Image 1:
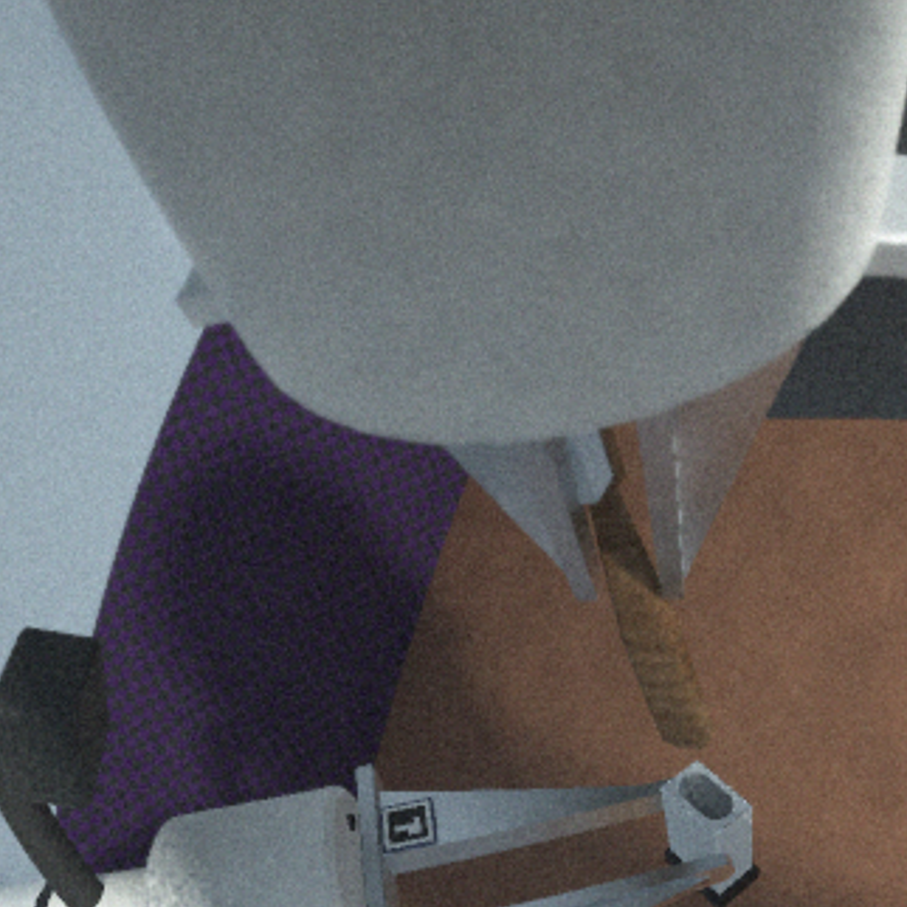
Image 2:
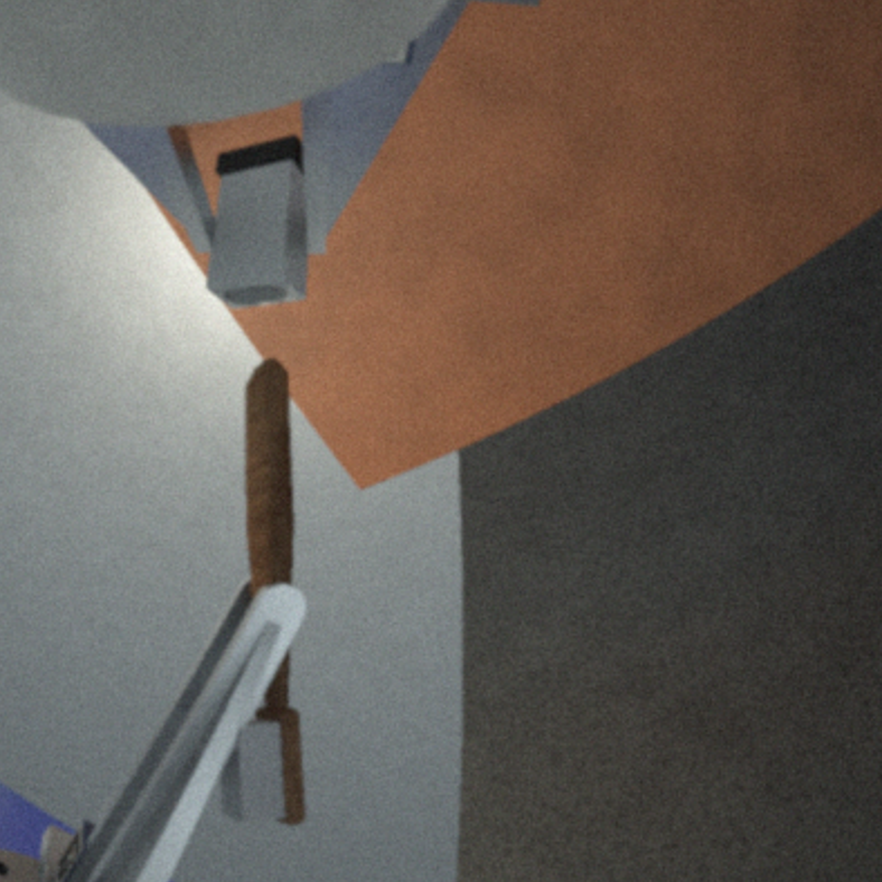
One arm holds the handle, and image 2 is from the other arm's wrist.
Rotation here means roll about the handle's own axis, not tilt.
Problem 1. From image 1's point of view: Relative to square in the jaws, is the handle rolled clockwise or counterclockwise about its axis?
clockwise
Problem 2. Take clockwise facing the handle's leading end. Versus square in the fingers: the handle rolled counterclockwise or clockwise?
counterclockwise
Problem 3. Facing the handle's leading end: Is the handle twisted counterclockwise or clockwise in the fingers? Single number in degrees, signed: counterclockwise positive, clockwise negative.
13.9
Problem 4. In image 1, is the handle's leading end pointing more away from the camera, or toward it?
away
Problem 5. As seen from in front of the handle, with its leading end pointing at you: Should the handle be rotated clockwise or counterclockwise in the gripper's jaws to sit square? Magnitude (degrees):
13.9° clockwise
